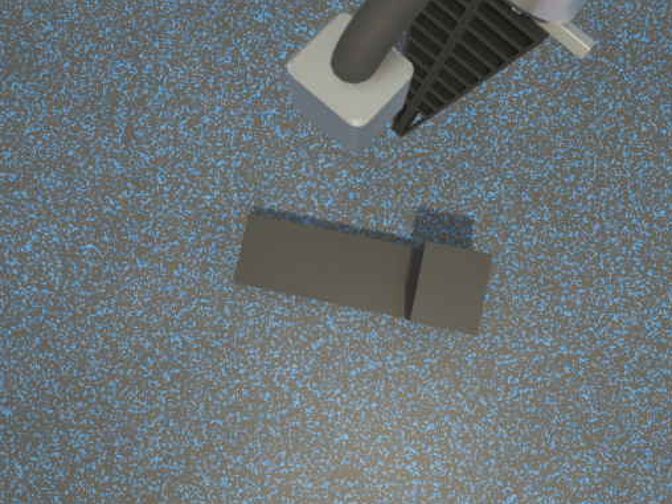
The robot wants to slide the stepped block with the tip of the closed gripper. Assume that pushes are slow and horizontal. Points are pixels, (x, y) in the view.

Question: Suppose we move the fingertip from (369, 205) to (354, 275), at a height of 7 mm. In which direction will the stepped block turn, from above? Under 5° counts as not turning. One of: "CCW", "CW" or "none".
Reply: CCW

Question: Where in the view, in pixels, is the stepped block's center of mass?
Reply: (390, 278)
